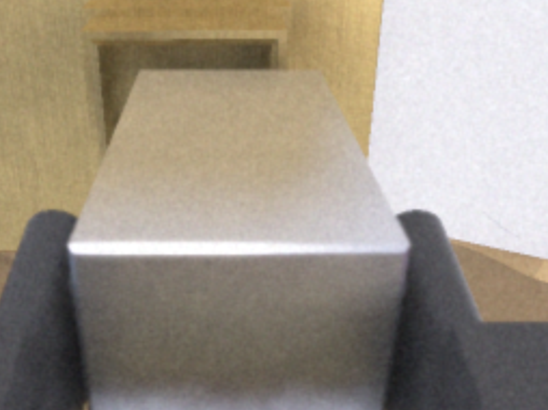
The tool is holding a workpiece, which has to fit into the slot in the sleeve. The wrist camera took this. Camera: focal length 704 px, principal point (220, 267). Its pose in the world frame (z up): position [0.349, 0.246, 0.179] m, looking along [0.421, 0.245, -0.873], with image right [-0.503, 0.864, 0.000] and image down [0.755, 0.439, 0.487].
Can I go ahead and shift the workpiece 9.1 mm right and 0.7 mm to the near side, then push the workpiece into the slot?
No. That move goes the wrong way. Move the workpiece 9.1 mm left and 0.7 mm to the near side. Then push it straight in.

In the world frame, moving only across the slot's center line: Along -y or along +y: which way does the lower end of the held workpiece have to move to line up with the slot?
-y

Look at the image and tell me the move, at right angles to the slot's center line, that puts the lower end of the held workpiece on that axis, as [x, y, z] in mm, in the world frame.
[3.5, -8.5, 0.0]

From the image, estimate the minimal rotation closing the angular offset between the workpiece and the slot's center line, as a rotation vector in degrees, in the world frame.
[0, 0, 0]

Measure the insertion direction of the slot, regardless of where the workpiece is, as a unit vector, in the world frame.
[0.00, 0.00, -1.00]
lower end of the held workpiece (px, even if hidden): (229, 155)
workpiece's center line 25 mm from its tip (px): (231, 206)
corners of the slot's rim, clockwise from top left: (96, 47), (271, 45), (267, 206), (110, 207)
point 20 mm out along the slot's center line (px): (182, 164)
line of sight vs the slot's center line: 18 deg
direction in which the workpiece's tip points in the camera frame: [0.00, -0.49, 0.87]
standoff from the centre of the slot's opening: 11.6 mm
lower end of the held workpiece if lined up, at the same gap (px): (184, 149)
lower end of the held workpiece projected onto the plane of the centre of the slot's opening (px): (228, 136)
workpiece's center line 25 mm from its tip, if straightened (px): (231, 206)
